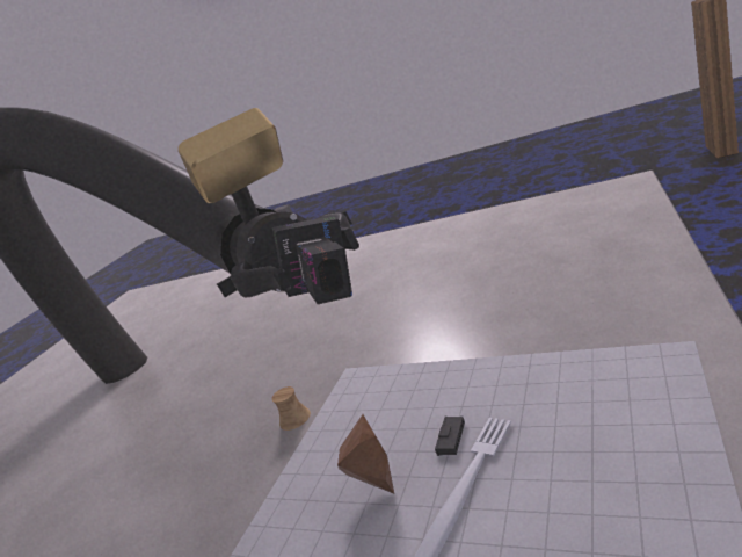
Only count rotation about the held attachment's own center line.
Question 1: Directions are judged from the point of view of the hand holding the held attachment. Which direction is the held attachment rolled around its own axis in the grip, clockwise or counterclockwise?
Counterclockwise
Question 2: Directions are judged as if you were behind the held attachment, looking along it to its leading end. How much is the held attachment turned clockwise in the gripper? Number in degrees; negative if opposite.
-17
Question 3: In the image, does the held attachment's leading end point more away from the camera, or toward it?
Toward
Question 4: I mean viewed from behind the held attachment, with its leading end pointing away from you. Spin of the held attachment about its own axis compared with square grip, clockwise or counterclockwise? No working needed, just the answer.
Counterclockwise
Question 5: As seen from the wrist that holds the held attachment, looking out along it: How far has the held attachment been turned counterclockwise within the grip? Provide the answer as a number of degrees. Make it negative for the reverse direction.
+17
